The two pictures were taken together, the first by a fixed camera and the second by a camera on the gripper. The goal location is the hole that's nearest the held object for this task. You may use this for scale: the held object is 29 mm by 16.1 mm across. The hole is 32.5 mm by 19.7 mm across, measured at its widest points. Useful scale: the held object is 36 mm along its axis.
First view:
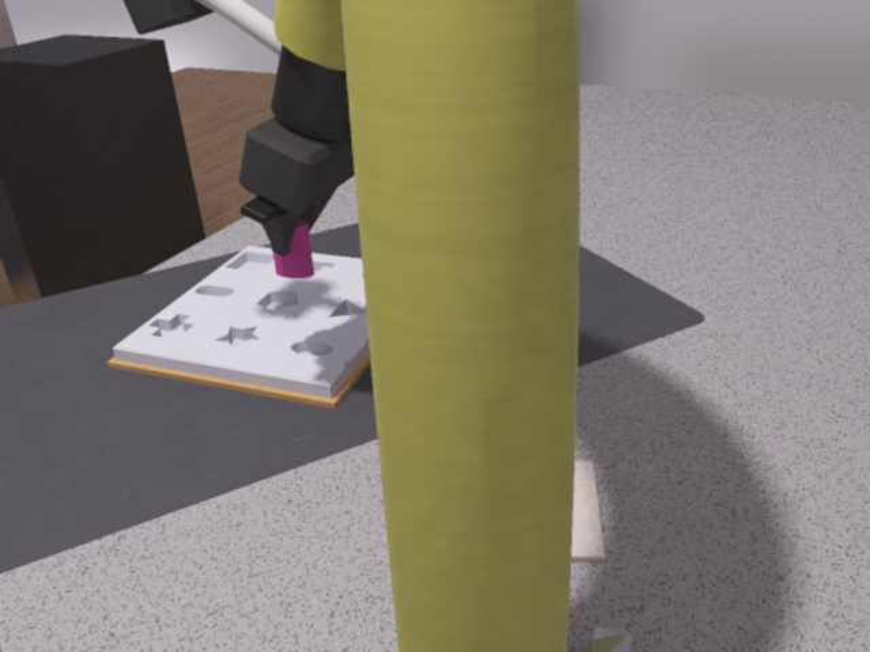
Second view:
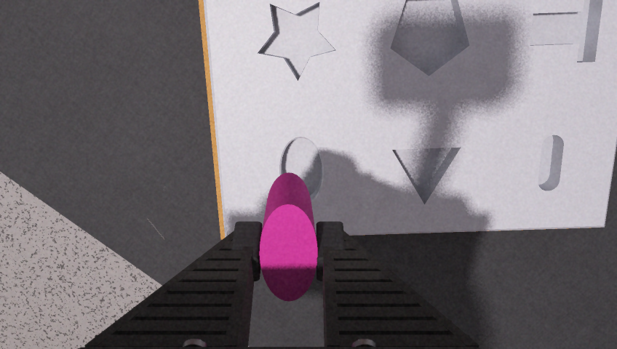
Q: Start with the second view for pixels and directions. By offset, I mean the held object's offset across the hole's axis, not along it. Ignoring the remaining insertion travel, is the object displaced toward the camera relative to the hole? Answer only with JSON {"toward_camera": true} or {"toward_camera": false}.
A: {"toward_camera": true}

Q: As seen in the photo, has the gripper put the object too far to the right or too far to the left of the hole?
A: It has put it too far to the left.

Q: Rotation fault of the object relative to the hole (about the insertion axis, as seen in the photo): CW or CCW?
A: CW

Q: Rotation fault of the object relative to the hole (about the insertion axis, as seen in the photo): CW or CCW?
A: CW

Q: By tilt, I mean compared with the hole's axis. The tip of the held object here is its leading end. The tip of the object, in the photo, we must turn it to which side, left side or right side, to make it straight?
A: right

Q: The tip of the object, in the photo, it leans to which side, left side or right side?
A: left

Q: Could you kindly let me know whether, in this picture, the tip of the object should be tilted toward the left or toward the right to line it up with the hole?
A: The tip should be tilted toward the right.

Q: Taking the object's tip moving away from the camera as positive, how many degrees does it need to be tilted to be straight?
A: -2°

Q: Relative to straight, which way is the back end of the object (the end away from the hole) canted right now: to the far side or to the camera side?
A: Camera side
